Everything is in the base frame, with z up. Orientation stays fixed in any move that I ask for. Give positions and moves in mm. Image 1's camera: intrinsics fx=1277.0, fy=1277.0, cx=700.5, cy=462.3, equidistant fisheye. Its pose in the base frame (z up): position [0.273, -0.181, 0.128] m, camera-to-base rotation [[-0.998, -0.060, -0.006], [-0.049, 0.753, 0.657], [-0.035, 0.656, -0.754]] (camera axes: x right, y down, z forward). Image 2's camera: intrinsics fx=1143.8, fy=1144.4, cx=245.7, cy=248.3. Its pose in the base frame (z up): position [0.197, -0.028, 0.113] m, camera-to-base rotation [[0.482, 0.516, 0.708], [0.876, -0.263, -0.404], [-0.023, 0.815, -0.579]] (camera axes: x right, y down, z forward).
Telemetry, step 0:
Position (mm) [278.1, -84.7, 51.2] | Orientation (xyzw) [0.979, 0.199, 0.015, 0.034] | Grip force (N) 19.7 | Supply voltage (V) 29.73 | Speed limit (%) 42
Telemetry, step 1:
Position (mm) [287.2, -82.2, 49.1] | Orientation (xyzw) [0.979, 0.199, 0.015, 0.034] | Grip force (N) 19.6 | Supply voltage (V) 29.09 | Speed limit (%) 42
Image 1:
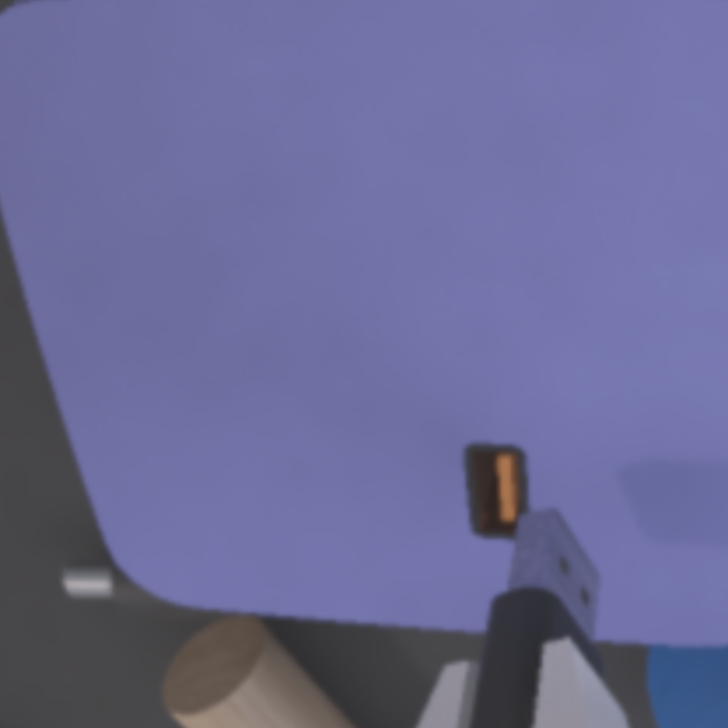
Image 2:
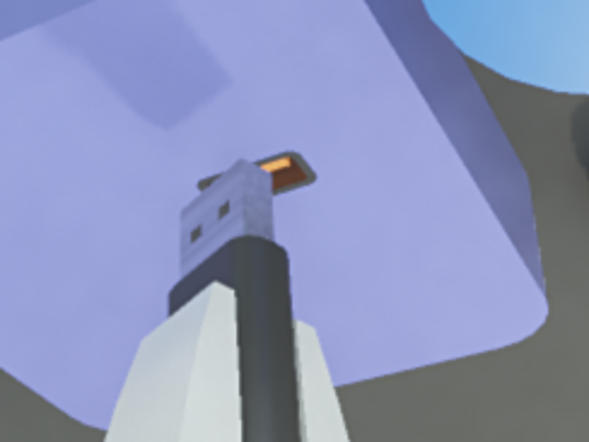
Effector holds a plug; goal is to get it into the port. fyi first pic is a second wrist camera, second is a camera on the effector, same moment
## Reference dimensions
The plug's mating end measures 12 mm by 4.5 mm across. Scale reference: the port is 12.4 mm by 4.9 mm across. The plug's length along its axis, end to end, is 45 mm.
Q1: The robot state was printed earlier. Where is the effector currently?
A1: [287.2, -82.2, 49.1]
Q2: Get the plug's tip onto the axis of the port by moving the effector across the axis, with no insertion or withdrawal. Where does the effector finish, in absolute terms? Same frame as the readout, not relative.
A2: [295.3, -82.5, 49.1]
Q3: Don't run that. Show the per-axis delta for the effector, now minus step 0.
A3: [9.1, 2.5, -2.1]
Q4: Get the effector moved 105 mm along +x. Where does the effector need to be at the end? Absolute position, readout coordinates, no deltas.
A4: [392.2, -82.2, 49.1]
